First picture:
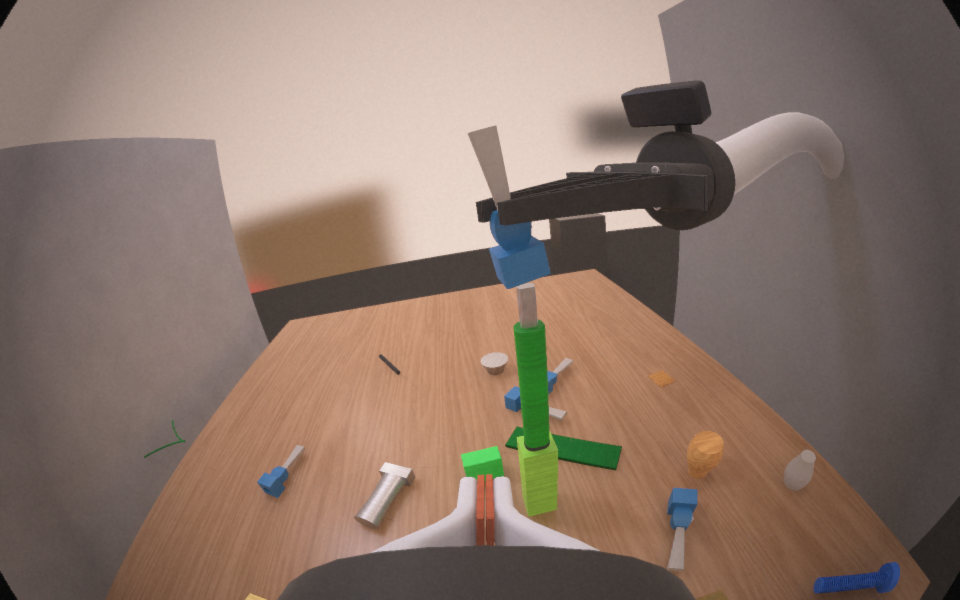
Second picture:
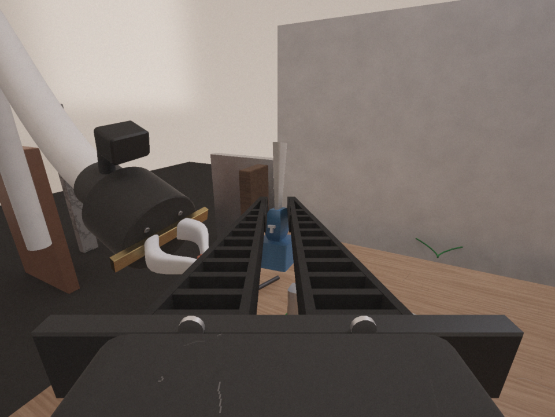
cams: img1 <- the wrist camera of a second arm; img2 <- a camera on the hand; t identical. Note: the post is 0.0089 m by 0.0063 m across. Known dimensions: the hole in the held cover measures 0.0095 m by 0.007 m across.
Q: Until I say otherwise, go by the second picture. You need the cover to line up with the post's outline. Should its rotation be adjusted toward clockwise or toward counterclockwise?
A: It should be adjusted toward clockwise.
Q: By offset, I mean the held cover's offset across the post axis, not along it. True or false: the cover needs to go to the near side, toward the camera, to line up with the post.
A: True
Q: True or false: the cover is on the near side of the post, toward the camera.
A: False
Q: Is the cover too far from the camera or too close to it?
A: Too far from the camera, by 8.4 mm.
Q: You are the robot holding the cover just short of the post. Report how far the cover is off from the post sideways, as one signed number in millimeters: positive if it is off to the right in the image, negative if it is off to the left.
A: -10.3 mm
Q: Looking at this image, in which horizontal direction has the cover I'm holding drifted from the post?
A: To the left.
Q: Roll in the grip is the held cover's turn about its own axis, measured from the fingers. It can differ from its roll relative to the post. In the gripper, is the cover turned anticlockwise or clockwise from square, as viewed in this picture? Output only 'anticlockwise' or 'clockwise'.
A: clockwise
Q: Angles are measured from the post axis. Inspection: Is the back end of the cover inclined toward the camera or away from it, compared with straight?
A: The back end is inclined 9° away from the camera.
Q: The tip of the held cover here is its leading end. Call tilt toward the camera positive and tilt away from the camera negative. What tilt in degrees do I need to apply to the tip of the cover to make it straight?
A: -9°
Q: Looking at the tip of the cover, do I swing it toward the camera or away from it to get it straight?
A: Away
